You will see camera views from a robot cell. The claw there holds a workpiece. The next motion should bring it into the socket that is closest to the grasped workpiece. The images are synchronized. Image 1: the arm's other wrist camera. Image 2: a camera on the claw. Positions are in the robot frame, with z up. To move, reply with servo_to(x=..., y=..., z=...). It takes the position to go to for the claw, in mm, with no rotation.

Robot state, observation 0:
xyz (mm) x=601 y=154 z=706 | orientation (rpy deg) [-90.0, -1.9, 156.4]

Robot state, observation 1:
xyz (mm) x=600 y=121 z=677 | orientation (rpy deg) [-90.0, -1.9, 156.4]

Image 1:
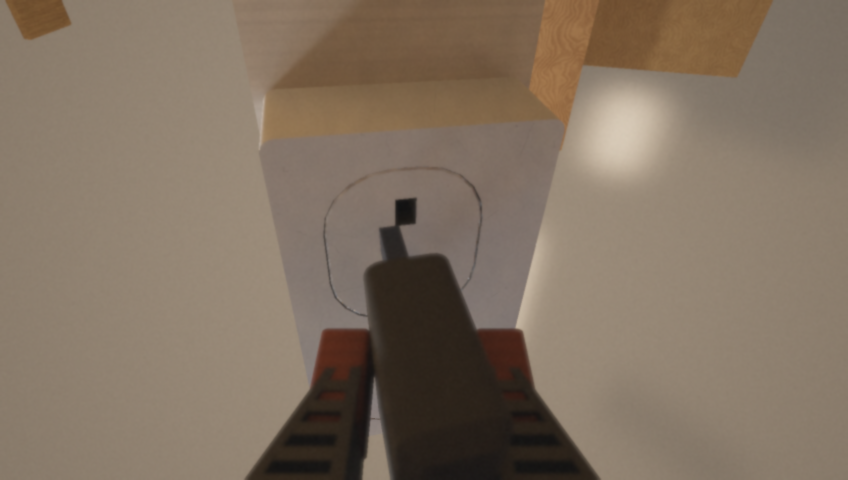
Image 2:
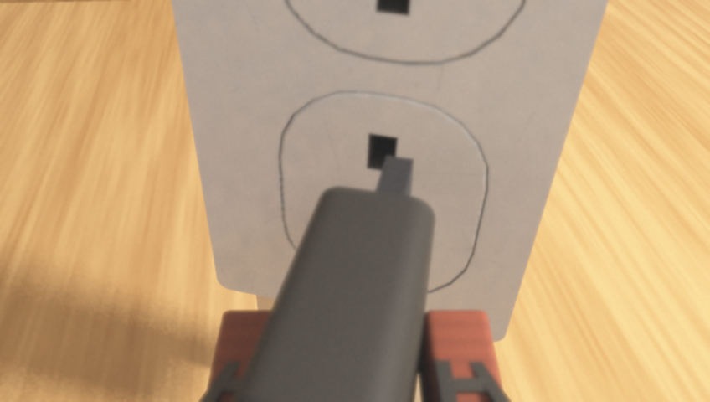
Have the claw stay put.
servo_to(x=600, y=121, z=677)
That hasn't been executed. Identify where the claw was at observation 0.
x=601 y=154 z=706
